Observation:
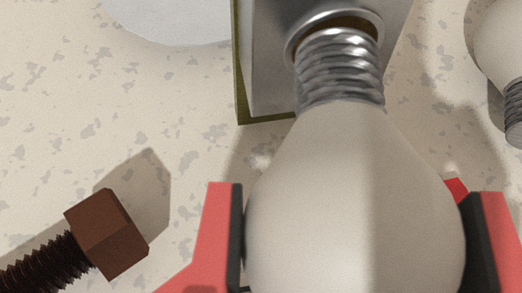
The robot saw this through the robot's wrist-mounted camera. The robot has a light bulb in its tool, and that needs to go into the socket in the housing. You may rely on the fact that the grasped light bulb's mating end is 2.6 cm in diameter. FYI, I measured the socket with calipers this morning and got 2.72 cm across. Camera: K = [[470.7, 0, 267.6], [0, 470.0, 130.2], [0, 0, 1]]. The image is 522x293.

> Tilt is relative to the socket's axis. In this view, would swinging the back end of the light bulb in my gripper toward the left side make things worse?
Yes
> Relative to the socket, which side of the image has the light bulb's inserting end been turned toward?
Right
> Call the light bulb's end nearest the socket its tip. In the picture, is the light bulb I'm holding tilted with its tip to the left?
No
